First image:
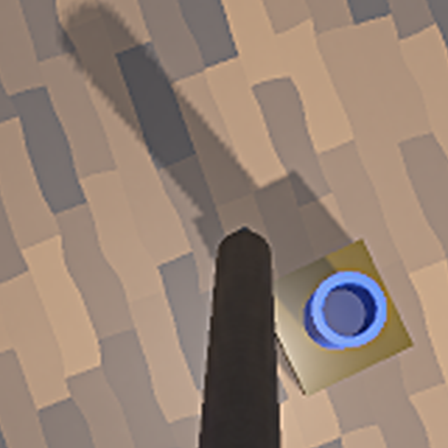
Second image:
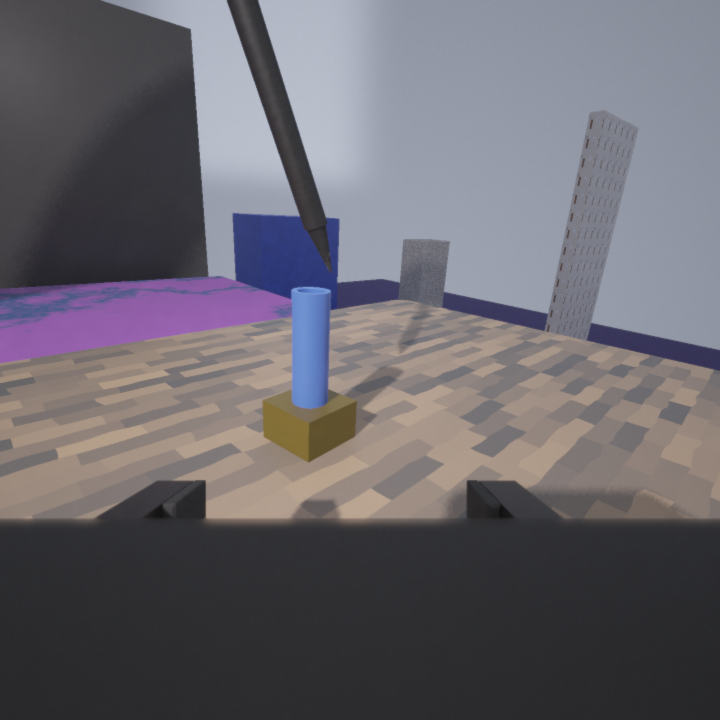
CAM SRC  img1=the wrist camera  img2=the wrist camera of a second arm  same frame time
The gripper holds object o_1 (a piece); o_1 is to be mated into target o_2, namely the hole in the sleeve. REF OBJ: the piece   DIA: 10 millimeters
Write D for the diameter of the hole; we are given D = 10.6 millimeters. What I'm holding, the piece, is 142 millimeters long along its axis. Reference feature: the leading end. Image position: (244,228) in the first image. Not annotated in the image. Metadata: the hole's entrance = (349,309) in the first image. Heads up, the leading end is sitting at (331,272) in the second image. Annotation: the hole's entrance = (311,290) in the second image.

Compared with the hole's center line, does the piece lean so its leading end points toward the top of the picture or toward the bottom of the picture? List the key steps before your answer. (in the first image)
Leading end at (244,228)
50 mm back along its center line: (242,308)
If it were straight, that would be at (242,195)
The difference has a component of 111.3 px toward the bottom of the picture
At about 6.27 px/mm, that's 111.3 / 6.27 = 17.8 mm
Its tail end leans asin(17.8 / 50) = 21° that way, so its leading end points toward the top of the picture
Final answer: Up

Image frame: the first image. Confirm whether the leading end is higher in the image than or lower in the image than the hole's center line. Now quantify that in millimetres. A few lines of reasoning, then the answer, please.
Leading end at (244,228), hole at (349,309)
Gap along the axis ≈ 3.7 mm
Pushed straight in, it lands at (244,230)
Its miss has a component of 78.7 px toward the top of the picture
Scale that way ≈ 5.01 px/mm
Offset = 78.7 / 5.01 = 15.7 mm
Final answer: 15.7 mm higher
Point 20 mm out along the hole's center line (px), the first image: (357,304)
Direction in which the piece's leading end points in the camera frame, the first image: [0.00, -0.27, 0.96]
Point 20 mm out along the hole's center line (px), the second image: (312,235)
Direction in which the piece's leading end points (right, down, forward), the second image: [0.28, 0.85, 0.46]
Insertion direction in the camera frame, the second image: [-0.05, 0.94, 0.34]
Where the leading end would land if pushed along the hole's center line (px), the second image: (330,280)
